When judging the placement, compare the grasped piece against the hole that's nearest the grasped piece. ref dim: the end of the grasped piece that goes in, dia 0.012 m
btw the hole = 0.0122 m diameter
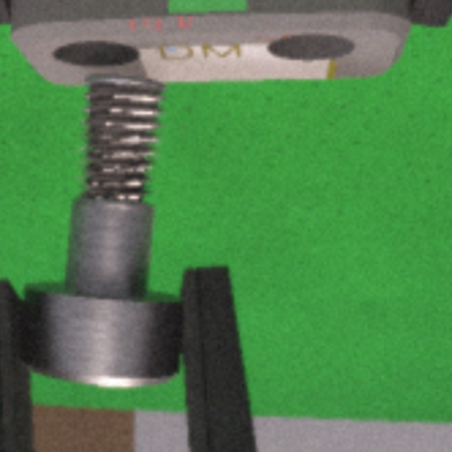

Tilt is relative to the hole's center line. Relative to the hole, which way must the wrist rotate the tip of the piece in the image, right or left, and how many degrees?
Left, 5 degrees

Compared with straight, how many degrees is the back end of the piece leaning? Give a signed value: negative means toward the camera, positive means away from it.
+10°

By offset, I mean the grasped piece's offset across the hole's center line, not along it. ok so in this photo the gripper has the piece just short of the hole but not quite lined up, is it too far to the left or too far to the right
too far to the right

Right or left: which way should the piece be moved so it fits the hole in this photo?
left
